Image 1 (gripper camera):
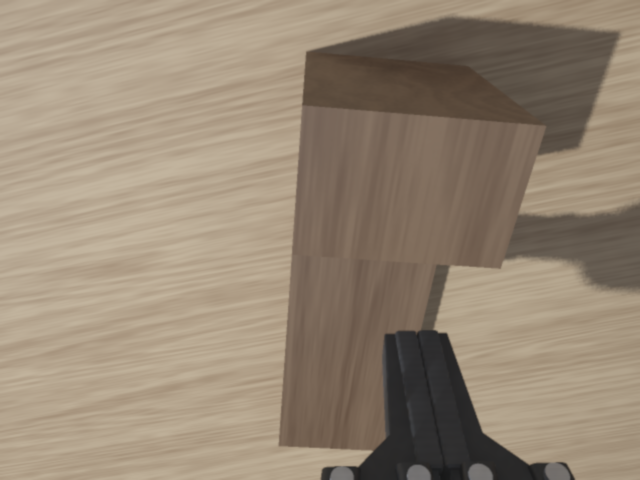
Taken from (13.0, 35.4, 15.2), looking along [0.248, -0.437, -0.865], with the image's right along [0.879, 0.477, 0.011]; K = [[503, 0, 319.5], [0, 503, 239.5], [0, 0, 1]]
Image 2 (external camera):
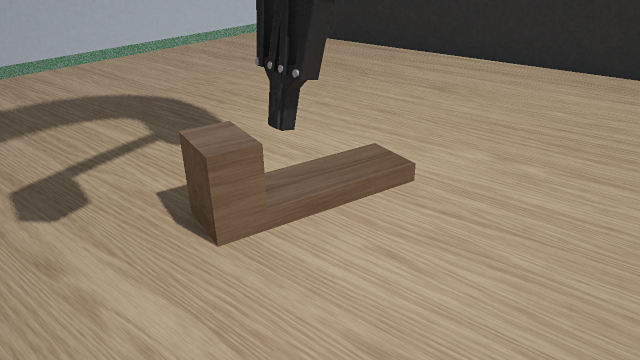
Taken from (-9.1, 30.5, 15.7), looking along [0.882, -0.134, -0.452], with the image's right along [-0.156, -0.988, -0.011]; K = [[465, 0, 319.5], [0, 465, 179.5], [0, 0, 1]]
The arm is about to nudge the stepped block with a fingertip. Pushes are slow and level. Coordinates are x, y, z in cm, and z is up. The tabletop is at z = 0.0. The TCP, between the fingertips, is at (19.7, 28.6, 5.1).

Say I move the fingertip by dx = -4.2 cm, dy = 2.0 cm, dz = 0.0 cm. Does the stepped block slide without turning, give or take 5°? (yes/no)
yes

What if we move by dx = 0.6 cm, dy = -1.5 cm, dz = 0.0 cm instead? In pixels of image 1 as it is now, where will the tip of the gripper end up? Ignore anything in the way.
(401, 390)

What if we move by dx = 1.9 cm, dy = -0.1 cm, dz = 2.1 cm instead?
(491, 437)

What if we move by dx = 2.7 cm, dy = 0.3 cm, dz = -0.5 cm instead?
(496, 360)
